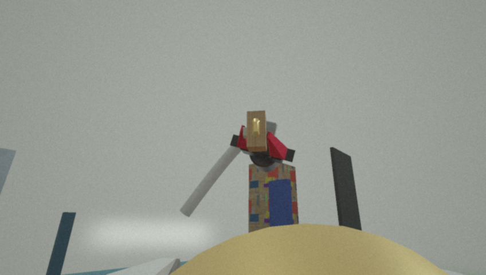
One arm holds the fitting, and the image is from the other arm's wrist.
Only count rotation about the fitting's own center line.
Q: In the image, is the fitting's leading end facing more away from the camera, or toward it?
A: toward
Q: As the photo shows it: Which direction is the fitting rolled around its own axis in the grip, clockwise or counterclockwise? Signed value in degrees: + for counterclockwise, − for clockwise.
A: 17
